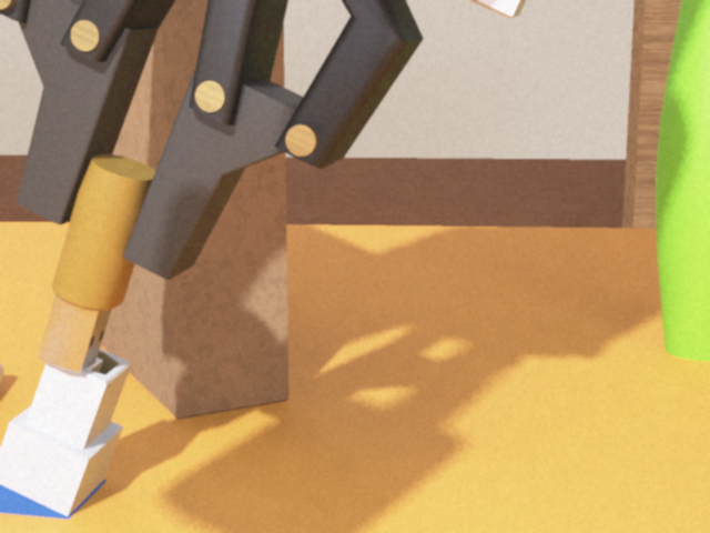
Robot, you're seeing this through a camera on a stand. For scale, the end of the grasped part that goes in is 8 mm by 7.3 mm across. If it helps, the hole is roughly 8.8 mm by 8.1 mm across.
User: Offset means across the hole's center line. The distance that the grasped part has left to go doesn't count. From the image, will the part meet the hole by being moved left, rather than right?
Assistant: No
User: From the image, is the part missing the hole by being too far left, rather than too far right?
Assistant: Yes
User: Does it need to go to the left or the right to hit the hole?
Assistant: right
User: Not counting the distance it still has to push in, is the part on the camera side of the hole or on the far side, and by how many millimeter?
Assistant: On the camera side, 3.8 mm.
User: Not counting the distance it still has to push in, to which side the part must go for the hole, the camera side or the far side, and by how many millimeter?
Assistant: To the far side, 3.8 mm.
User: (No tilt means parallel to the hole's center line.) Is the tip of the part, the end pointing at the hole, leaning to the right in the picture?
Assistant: Yes
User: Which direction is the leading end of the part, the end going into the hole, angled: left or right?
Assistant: right
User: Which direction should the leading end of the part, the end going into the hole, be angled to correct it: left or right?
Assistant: left
